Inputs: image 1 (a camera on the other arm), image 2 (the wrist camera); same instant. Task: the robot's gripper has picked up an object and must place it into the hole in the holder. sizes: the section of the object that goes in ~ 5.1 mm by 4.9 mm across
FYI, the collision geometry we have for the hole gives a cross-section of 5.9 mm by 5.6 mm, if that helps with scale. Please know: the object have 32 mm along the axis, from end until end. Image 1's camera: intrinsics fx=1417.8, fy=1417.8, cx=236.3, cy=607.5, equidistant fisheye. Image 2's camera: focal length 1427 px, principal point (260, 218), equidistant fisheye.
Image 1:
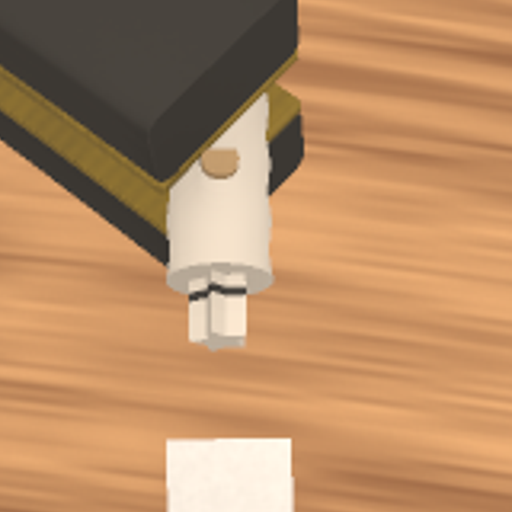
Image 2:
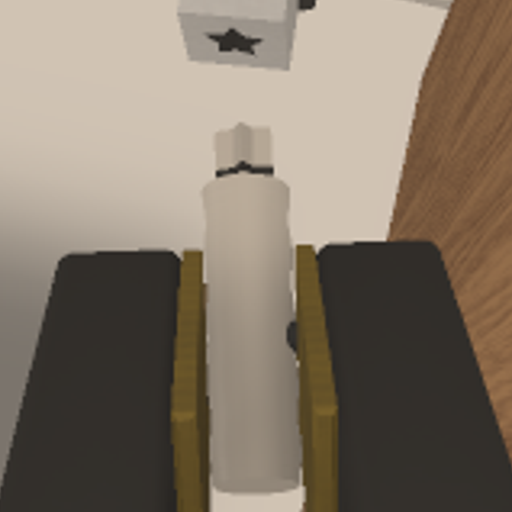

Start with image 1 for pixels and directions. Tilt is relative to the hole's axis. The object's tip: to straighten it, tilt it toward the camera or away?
Away, by 10.1°.
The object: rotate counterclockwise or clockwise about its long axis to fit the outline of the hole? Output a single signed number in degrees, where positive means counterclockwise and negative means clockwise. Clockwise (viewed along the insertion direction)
-2.3
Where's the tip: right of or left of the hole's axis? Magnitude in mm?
Left, 0.5 mm
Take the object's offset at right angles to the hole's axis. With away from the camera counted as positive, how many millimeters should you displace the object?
-2.2 mm
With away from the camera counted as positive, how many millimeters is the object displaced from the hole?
2.2 mm
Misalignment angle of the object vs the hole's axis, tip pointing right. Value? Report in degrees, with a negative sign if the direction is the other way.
-0.5
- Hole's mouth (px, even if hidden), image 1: (228, 445)
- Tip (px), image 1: (220, 341)
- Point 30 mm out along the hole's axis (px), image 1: (221, 110)
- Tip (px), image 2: (243, 133)
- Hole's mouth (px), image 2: (234, 42)
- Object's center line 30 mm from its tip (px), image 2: (256, 460)
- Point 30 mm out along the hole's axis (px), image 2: (184, 350)
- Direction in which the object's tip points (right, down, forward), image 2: [-0.04, -0.94, 0.34]
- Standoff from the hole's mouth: 9.4 mm
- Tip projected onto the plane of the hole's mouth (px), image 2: (258, 41)
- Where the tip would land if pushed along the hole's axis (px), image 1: (222, 448)
